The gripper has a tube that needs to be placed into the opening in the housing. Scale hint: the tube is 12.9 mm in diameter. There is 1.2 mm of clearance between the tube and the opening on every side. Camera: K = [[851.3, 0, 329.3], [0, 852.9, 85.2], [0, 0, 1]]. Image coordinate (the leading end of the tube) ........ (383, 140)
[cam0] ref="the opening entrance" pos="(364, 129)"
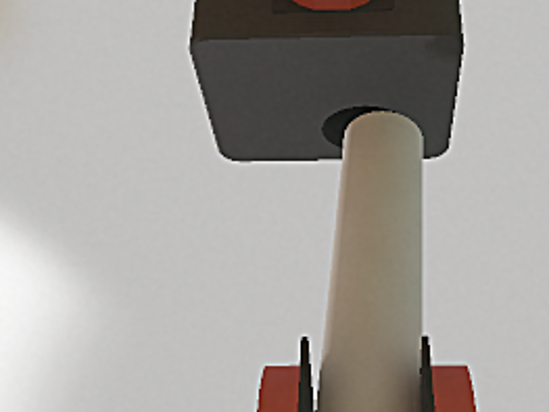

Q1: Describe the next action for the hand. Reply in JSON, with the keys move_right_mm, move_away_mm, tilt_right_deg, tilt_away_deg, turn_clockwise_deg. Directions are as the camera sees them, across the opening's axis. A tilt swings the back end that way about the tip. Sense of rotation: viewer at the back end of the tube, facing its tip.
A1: {"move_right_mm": -3.1, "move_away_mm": 10.0, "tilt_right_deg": 4, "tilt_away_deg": 16, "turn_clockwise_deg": 0}
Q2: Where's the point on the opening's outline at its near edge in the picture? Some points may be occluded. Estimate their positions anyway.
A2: (363, 106)
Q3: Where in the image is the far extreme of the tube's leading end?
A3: (383, 168)
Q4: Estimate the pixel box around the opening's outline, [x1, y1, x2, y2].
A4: [321, 106, 407, 151]
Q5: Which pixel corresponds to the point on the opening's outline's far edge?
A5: (365, 151)
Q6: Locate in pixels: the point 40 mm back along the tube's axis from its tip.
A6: (371, 356)
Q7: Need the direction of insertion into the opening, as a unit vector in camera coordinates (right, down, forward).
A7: [0.00, -0.82, 0.57]
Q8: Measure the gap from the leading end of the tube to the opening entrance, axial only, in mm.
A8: 8.4 mm
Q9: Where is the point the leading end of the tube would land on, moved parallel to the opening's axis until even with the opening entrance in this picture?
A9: (381, 98)
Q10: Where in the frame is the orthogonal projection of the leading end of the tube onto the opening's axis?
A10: (365, 170)
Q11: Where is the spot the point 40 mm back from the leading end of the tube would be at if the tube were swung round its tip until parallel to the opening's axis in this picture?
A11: (392, 391)
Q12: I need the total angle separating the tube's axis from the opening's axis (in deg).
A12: 16°
